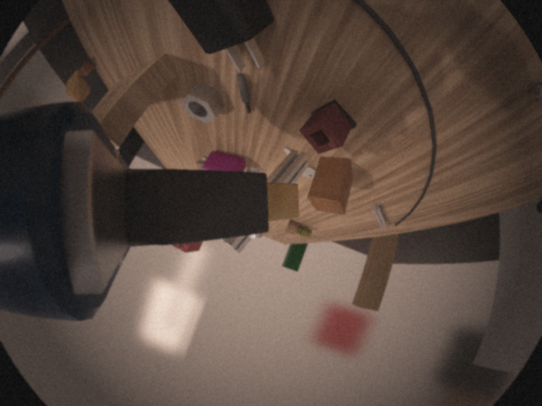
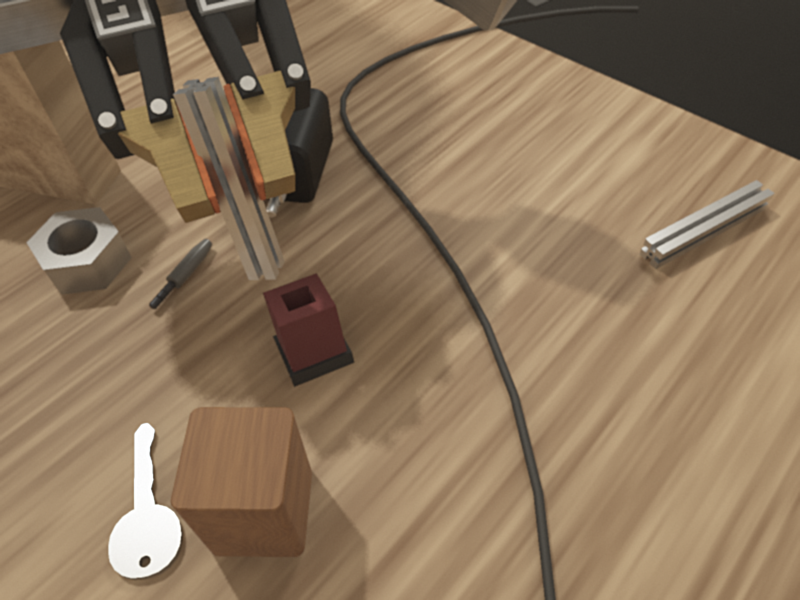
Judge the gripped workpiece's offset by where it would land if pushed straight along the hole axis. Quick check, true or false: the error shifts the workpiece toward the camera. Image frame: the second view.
True
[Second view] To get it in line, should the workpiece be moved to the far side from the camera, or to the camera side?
To the far side from the camera, 1 mm.
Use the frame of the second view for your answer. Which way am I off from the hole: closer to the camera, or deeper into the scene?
Closer to the camera.
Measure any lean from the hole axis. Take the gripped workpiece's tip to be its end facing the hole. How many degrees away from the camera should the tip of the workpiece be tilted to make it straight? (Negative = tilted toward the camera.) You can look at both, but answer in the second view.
3.0°
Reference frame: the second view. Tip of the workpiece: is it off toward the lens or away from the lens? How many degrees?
Toward the lens, 3.0°
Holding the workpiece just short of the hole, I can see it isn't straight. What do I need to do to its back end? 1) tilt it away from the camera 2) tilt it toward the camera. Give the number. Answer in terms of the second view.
2
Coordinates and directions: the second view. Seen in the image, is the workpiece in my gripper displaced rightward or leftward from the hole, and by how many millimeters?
Leftward, 8 mm
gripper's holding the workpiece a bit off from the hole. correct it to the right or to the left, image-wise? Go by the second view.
to the right
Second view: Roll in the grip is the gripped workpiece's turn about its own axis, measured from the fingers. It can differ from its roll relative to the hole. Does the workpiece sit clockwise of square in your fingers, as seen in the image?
Yes
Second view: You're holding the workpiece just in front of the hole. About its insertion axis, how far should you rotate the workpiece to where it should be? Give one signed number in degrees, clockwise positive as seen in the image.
-33.9°
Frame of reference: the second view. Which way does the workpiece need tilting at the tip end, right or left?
Left
